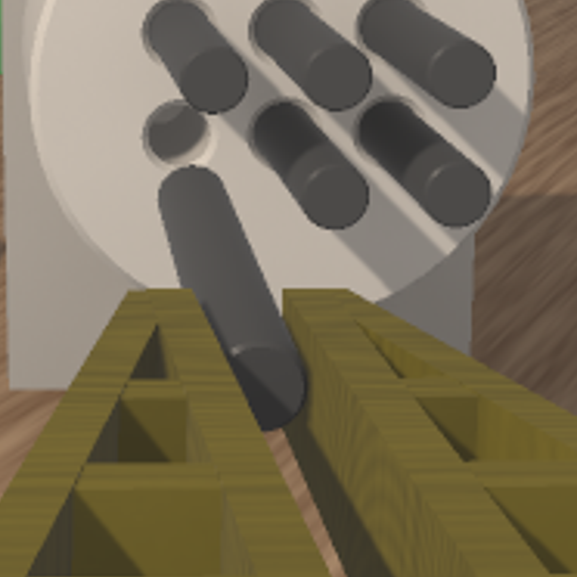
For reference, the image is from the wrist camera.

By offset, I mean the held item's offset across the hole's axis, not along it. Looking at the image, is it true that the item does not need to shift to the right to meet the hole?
No

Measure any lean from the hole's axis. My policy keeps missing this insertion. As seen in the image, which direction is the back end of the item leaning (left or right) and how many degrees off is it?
Left, 1.8 degrees

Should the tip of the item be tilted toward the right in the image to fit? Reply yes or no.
no

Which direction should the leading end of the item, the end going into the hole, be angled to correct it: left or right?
left
